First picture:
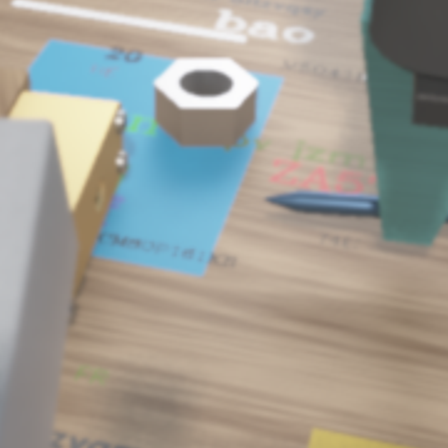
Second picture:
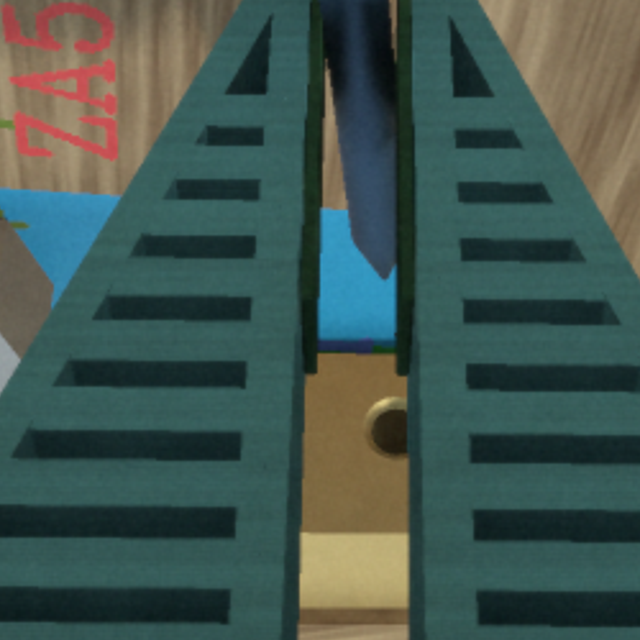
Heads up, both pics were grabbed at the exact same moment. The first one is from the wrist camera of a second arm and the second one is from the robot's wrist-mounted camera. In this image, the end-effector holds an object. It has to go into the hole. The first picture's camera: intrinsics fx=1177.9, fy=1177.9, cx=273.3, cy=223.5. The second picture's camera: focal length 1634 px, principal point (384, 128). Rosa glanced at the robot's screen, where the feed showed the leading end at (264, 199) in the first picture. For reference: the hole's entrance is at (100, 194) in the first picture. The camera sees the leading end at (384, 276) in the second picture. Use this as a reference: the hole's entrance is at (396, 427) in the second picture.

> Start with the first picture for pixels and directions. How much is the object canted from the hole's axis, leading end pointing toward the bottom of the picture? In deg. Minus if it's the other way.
2.8

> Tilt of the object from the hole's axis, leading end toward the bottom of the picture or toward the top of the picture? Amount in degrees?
2.8 degrees down

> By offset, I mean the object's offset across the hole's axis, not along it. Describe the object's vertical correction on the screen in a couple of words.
Move it down

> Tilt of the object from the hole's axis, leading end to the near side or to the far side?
near side
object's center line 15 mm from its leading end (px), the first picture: (325, 203)
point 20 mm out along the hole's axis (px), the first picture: (179, 204)
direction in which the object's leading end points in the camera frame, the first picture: [-1.00, -0.07, 0.00]
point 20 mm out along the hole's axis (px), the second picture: (401, 350)
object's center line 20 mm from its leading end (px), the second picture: (372, 164)
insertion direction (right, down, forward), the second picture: [-0.02, 0.59, 0.81]
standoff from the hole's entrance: 41.1 mm
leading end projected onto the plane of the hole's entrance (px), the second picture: (378, 450)
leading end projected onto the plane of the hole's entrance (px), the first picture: (101, 179)

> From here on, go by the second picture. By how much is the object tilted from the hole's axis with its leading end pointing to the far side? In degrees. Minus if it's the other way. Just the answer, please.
0.3
